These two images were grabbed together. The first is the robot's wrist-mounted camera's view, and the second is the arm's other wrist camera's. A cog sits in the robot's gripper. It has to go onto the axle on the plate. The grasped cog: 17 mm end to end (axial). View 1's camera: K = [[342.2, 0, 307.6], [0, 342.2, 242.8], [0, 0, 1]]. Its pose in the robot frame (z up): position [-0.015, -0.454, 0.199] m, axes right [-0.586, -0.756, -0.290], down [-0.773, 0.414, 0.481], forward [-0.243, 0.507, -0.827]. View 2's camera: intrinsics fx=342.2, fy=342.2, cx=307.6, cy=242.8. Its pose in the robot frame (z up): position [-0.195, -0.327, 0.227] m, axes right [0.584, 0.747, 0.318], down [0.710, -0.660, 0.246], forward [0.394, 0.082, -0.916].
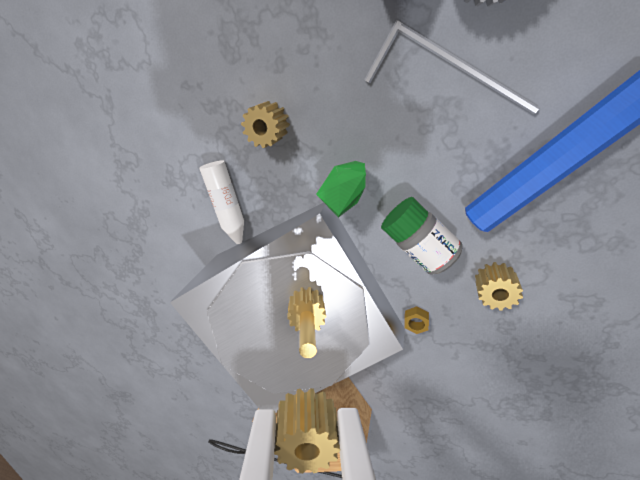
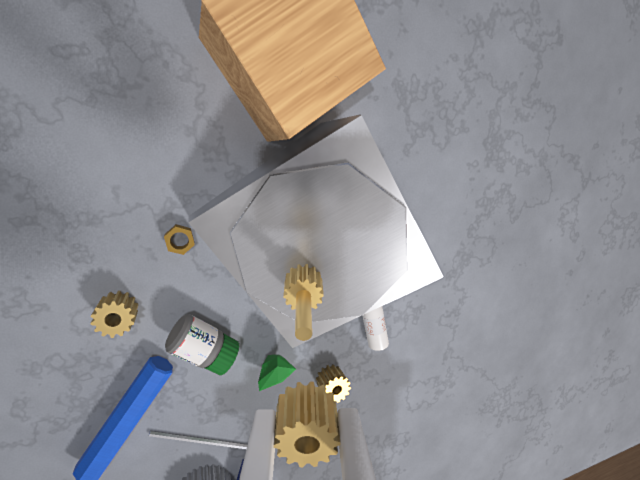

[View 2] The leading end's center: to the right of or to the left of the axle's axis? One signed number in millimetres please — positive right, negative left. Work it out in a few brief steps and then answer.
Leading end at (306, 403), axle at (303, 334)
Gap along the axis ≈ 39.0 mm
Pushed straight on, it lands at (305, 335)
Its miss has a component of 2.3 px right
Scale that way ≈ 2.03 px/mm
Offset = 2.3 / 2.03 = 1.1 mm
Answer: 1.1
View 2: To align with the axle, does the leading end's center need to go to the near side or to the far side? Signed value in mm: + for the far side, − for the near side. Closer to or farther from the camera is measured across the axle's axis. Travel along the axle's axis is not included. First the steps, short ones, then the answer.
View 2: leading end at (306, 403), axle at (303, 334)
View 1: leading end at (306, 410), axle at (307, 351)
Let g be the gap along the axis, d the offset away from view 2's camera, and s the offset to the right in view 2
s ≈ 1.1 mm
In view 2 it looks 26.4 mm out along the axis: 0.66 g + 0.75 d = 26.4
In view 1 it looks 22.3 mm out along the axis: 0.59 g - 0.8 d - 0.02 s = 22.3
Solving: g = 39.0 mm, d = 0.9 mm
Answer: -0.9
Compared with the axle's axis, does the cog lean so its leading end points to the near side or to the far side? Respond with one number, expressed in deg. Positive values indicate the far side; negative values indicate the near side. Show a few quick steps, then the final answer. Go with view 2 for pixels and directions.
If it were straight, the cog would be seen about 51° from end-on
It's seen about 48° from end-on
Its rear end leans 51 - 48 = 3° to the near side, so its leading end points to the far side
Answer: 3
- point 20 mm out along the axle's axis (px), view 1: (308, 378)
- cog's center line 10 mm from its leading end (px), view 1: (306, 432)
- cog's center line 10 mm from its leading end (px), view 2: (306, 426)
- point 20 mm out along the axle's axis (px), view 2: (303, 365)
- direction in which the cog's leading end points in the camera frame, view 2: [-0.01, -0.39, 0.92]
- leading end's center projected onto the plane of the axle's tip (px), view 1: (305, 349)
